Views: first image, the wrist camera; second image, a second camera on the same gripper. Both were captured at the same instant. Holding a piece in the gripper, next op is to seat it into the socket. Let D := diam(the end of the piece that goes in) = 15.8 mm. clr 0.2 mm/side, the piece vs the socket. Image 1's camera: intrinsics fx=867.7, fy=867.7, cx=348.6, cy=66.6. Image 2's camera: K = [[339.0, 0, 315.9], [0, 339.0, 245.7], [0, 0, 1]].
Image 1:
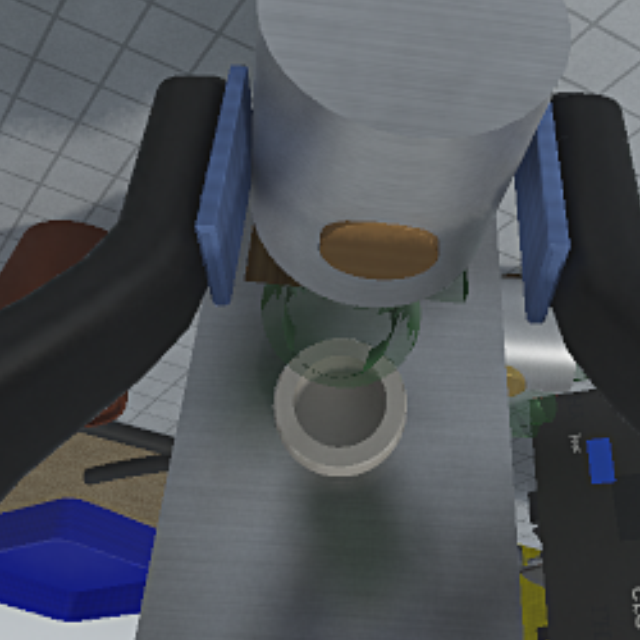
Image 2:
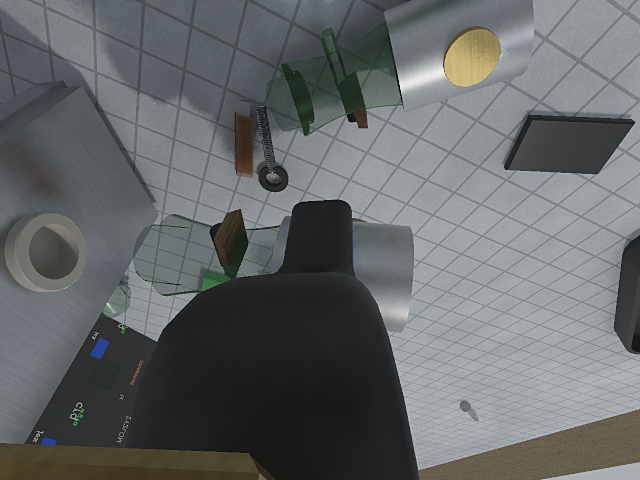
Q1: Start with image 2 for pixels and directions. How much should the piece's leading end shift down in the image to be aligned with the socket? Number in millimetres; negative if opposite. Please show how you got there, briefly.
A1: Tip at (150, 252), socket at (55, 251)
Gap along the axis ≈ 30.9 mm
Pushed straight in, it lands at (51, 257)
Its miss has a component of 5.4 px down in the image
Scale that way ≈ 3.46 px/mm
Offset = 5.4 / 3.46 = 1.6 mm
Answer: -1.6
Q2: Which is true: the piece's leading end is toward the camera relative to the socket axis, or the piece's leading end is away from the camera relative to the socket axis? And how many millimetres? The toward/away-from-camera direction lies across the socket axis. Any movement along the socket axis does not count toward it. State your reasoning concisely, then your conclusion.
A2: Image 2: tip at (150, 252), socket at (55, 251)
Image 1: tip at (337, 325), socket at (340, 399)
Let g be the gap along the axis, d the offset away from image 2's camera, and s the offset downward in image 2
s ≈ 1.5 mm
In image 2 it looks 20.6 mm out along the axis: 0.7 g + 0.71 d - 0.01 s = 20.6
In image 1 it looks -0.2 mm across the axis (right is positive): 0.77 d + 0.64 s = -0.2
Solving: g = 31.0 mm, d = -1.5 mm
Answer: toward, 1.5 mm
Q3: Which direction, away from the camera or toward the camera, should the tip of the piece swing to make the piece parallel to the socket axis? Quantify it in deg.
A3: away, 1°
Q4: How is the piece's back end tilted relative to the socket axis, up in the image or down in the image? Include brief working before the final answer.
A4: Tip at (150, 252)
50 mm back along its center line: (332, 271)
If it were straight, that would be at (332, 244)
The difference has a component of 27.0 px down in the image
At about 3.9 px/mm, that's 27.0 / 3.9 = 6.9 mm
Its back end leans asin(6.9 / 50) = 8° that way, so its tip points up in the image
Answer: down
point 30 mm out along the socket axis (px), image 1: (338, 314)
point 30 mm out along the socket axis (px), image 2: (151, 247)
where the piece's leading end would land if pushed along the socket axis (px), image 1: (339, 412)
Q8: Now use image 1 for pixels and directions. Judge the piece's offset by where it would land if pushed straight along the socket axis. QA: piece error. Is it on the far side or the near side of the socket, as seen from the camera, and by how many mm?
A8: Near side, 2.2 mm
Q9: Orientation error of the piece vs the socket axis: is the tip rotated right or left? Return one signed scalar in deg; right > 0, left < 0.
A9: -6
